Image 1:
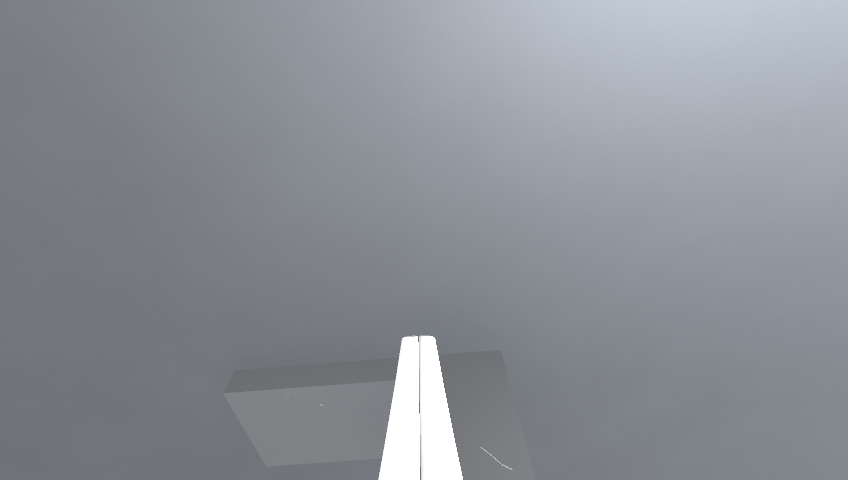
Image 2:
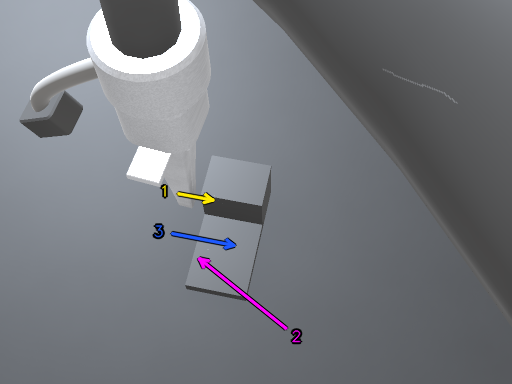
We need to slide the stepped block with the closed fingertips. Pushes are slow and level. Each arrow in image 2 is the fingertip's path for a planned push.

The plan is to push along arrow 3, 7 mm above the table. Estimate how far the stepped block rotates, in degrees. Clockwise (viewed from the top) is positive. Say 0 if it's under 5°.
-36
